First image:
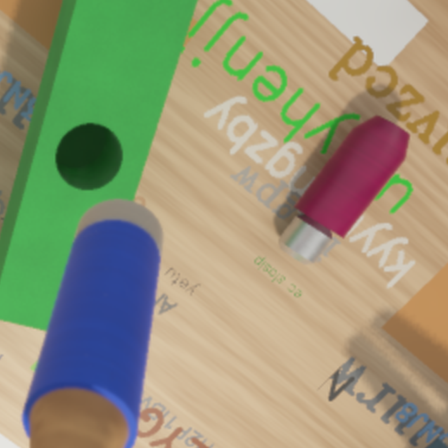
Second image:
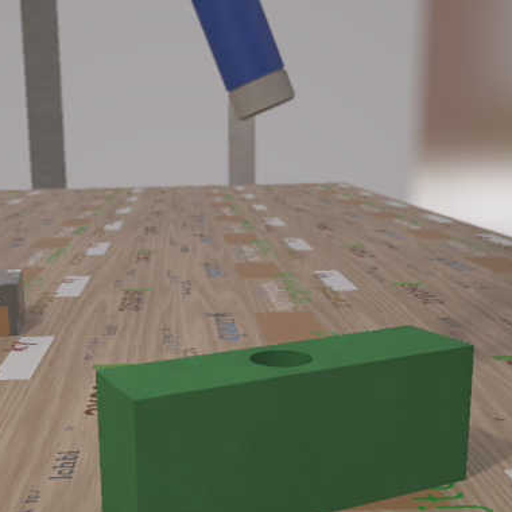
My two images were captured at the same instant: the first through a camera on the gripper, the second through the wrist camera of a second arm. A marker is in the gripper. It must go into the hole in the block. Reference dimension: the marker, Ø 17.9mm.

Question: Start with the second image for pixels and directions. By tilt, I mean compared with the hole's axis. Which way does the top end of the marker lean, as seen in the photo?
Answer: Left
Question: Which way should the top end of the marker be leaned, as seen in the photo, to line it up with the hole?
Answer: Right
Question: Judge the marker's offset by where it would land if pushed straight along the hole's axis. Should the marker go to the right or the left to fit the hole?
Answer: It should go to the right.
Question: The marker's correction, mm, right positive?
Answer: 4.3 mm
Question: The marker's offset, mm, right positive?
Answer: -4.3 mm
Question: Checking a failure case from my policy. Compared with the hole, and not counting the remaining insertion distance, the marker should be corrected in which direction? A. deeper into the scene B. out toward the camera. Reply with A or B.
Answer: A
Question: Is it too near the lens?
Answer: Yes
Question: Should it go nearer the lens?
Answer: No
